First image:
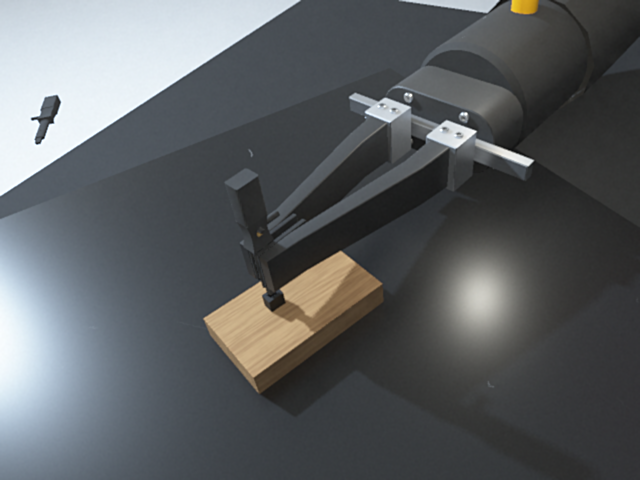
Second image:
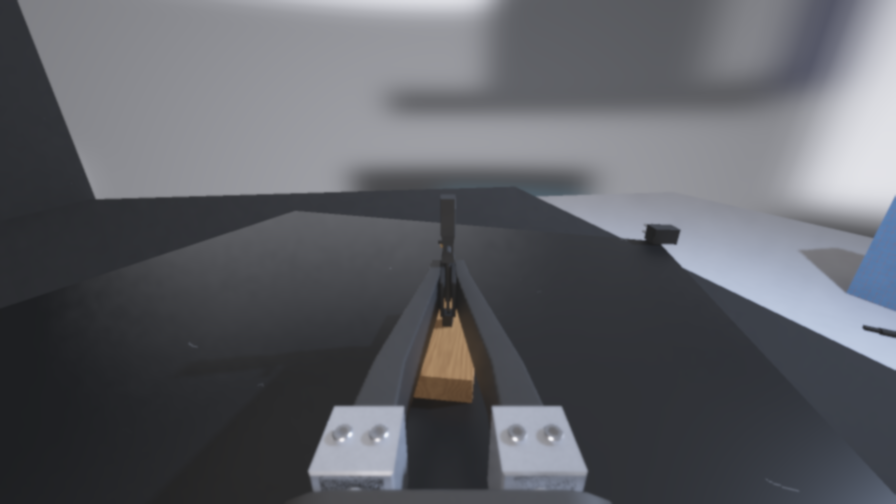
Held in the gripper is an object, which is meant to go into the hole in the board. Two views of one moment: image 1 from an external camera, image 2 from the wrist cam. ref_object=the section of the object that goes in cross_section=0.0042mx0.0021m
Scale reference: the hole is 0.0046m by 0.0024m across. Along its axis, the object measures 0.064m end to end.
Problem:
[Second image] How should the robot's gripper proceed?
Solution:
Roll the object 7° clockwise, as seen from its top. Then push it straight in.

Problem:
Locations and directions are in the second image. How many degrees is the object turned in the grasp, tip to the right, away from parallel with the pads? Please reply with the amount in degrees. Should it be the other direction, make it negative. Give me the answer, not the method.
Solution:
0
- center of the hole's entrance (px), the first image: [272, 293]
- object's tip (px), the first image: [271, 291]
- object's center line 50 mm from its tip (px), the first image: [249, 207]
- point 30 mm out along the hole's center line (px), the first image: [259, 247]
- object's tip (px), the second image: [448, 309]
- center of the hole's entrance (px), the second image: [447, 311]
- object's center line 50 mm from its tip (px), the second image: [448, 224]
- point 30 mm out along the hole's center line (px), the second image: [447, 263]
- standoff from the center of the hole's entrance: 1 mm
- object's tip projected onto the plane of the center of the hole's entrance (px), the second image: [448, 311]
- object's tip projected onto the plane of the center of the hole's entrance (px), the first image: [272, 293]
